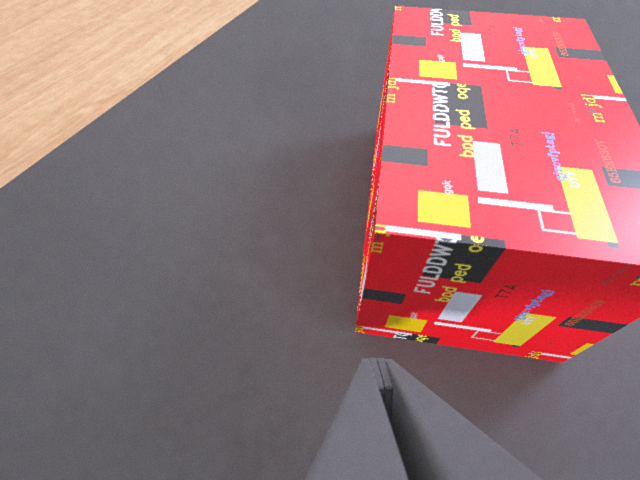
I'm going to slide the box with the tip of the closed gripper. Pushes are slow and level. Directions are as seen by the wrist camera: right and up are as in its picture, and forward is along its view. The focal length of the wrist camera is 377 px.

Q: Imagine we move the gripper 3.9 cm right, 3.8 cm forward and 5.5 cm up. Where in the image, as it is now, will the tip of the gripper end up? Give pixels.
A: (455, 217)

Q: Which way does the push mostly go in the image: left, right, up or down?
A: up

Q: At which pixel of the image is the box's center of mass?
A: (472, 171)

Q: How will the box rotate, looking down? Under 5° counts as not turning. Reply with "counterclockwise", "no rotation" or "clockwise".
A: no rotation

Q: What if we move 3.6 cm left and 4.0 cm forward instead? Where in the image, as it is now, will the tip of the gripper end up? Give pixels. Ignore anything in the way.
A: (277, 347)

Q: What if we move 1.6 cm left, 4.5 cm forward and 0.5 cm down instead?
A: (323, 354)

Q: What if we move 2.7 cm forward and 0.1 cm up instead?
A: (365, 354)

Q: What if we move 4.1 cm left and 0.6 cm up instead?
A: (248, 364)
